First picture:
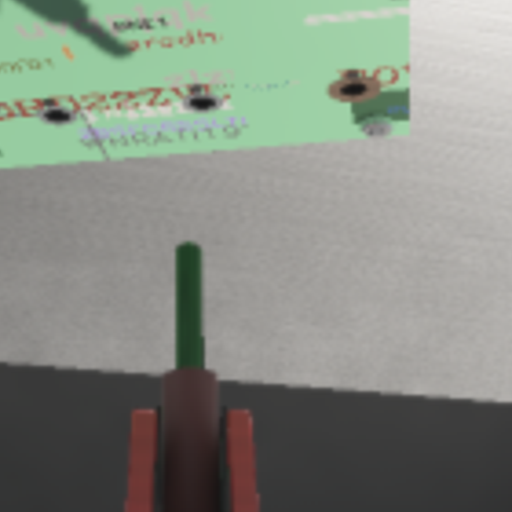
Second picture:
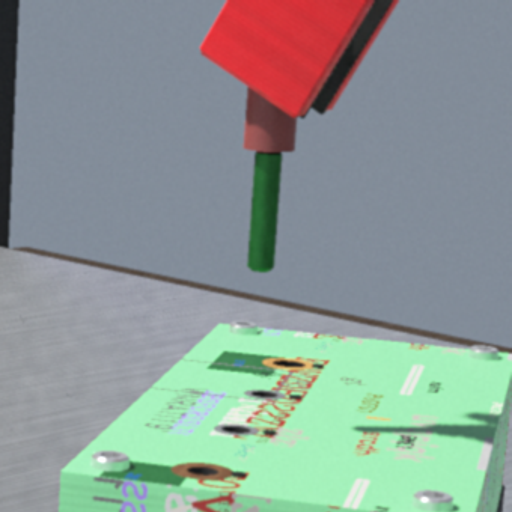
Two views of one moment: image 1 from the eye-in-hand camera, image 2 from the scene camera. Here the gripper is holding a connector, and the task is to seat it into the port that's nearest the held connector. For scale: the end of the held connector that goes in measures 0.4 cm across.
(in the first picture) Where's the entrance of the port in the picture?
x=202, y=102

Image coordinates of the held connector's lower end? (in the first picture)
x=188, y=245

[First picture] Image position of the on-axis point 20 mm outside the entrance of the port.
x=204, y=221

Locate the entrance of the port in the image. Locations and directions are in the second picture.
x=236, y=429

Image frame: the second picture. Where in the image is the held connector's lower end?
x=260, y=270

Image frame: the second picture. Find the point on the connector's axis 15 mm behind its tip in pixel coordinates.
x=267, y=169

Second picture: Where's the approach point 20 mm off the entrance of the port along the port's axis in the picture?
x=245, y=298

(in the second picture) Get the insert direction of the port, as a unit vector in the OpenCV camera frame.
[-0.04, 0.97, 0.22]

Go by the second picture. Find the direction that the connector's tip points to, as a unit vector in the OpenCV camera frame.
[-0.04, 0.97, 0.23]

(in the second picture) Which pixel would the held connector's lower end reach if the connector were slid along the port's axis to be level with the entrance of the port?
x=248, y=427

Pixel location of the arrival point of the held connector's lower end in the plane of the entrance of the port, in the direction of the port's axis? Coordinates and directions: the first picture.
x=187, y=99

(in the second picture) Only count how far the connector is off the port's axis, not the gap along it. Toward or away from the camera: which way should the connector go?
Toward the camera

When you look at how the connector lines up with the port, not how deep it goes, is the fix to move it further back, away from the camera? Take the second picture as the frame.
No

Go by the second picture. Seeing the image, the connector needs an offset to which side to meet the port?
The left

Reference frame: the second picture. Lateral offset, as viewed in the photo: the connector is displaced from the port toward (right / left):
Right
